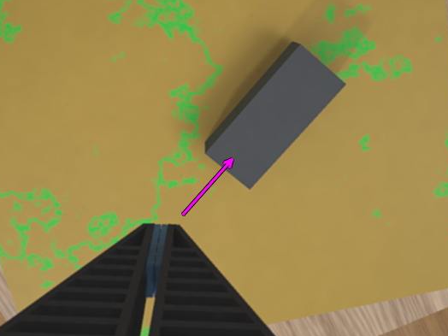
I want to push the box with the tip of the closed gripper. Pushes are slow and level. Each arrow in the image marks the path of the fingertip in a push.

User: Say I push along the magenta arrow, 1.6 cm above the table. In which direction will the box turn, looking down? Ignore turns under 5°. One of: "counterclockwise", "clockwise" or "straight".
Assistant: straight
